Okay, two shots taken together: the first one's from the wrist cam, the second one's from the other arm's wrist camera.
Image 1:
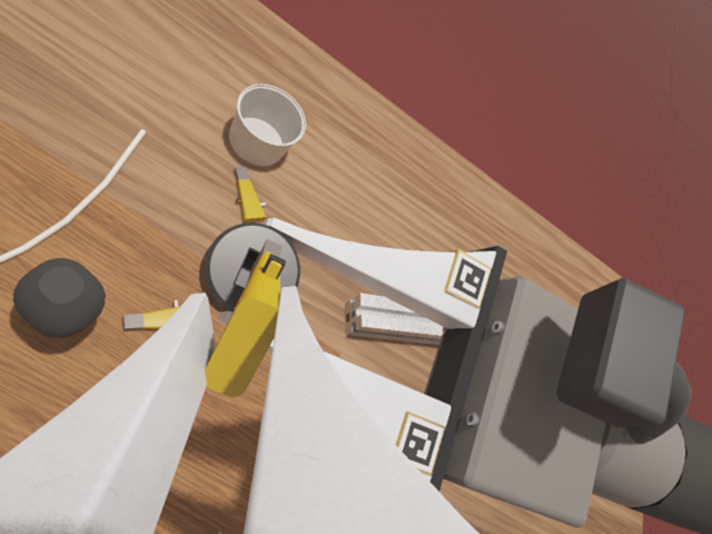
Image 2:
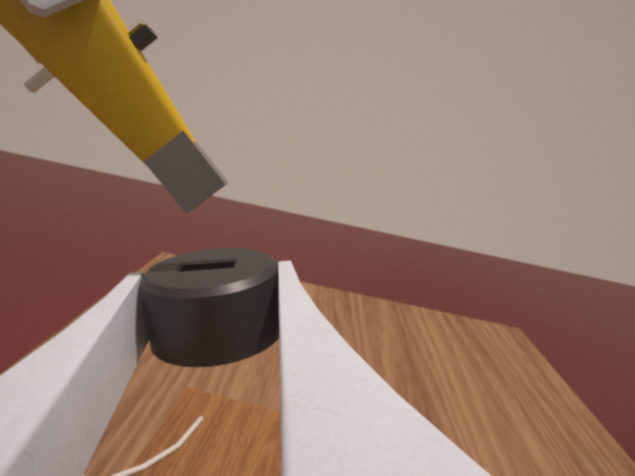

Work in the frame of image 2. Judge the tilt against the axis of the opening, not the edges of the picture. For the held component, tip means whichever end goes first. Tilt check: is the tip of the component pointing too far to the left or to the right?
right
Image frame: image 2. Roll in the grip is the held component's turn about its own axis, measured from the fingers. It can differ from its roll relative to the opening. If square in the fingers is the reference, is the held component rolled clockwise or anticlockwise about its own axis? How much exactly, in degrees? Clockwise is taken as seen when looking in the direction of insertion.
32 degrees clockwise
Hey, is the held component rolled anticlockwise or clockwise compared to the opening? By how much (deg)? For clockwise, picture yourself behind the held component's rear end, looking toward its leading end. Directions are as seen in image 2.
0 degrees
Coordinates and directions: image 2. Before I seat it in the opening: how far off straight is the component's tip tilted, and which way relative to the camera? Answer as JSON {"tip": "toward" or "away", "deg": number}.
{"tip": "toward", "deg": 12}
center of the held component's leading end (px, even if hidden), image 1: (266, 257)
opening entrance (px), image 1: (251, 270)
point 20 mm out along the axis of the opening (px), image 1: (267, 259)
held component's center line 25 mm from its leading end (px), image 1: (257, 292)
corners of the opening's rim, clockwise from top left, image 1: (250, 249), (267, 257), (253, 291), (235, 283)
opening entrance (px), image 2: (207, 264)
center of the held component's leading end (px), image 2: (208, 198)
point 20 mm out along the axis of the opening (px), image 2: (196, 173)
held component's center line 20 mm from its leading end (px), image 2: (144, 119)
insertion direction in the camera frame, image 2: [0.05, 0.96, 0.27]
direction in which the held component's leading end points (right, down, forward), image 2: [0.59, 0.78, 0.18]
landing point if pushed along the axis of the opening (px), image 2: (215, 264)
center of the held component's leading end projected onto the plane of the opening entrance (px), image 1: (255, 265)
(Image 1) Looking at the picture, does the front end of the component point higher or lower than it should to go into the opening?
higher
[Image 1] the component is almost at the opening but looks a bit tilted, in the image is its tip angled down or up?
its tip is angled up.
